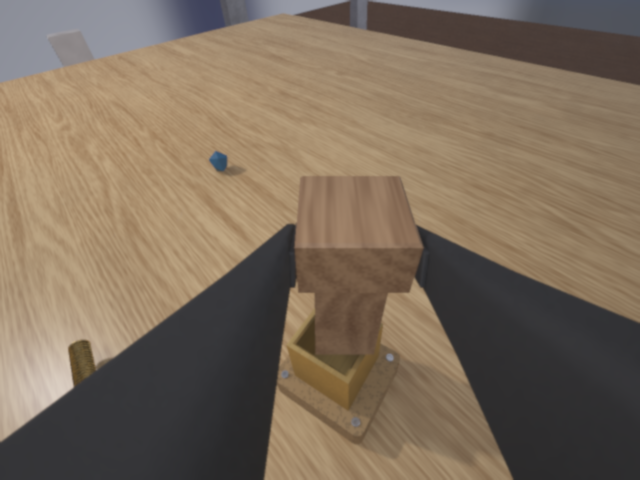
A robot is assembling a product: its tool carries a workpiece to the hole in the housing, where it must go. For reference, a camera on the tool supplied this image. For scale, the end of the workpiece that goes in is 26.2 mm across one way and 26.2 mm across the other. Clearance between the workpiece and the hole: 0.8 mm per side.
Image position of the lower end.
(343, 328)
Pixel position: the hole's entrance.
(335, 334)
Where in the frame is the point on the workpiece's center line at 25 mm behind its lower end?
(346, 297)
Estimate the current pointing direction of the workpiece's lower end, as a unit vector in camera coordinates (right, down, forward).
[0.00, 0.72, 0.69]
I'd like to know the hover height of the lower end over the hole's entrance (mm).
2.5
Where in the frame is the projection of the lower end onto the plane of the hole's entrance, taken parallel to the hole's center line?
(343, 331)
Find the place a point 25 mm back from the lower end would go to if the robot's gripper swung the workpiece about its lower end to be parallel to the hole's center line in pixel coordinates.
(342, 298)
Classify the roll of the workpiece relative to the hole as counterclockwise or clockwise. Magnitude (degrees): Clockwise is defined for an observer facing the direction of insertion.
34 deg counterclockwise
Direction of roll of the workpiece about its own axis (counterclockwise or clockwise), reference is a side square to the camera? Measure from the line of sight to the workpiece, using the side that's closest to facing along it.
Counterclockwise
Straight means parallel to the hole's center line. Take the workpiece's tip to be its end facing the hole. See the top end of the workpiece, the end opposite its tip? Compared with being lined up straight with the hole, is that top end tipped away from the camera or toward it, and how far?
Away from the camera, 2 degrees.
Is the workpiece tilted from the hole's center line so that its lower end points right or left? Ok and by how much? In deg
4 deg left
